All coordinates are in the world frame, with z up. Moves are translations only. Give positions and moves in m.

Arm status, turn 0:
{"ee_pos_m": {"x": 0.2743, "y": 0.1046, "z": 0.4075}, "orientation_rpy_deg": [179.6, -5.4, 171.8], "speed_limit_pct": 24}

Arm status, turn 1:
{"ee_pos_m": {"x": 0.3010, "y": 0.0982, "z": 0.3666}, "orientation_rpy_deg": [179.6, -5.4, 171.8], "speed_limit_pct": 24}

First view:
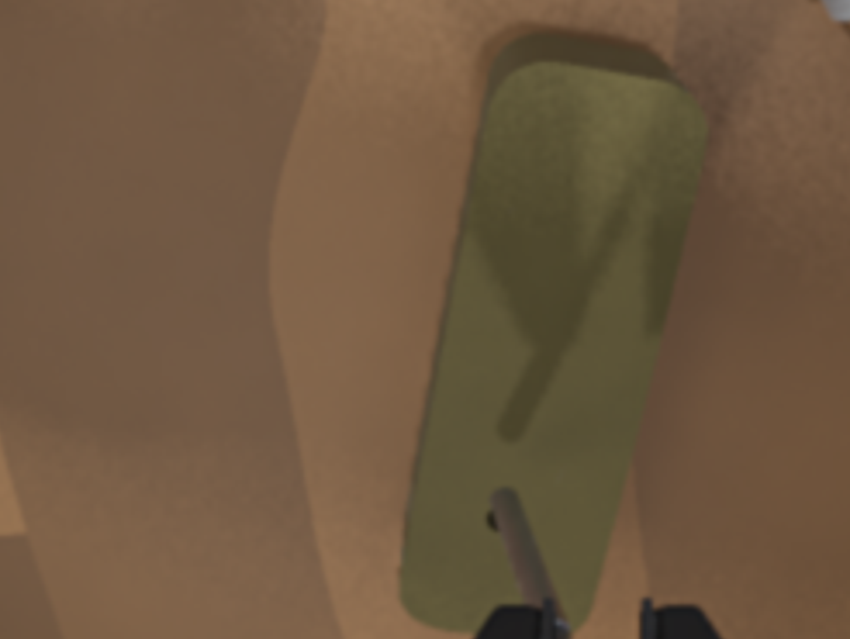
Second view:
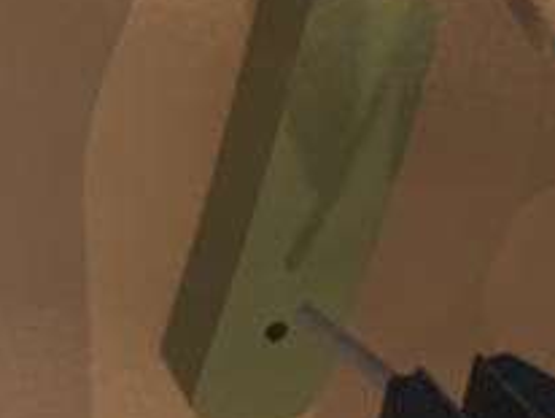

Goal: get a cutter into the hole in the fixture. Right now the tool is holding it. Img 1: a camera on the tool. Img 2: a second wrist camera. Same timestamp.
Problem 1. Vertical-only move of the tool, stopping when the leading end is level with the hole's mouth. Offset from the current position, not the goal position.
{"x": 0.0000, "y": 0.0000, "z": -0.0074}
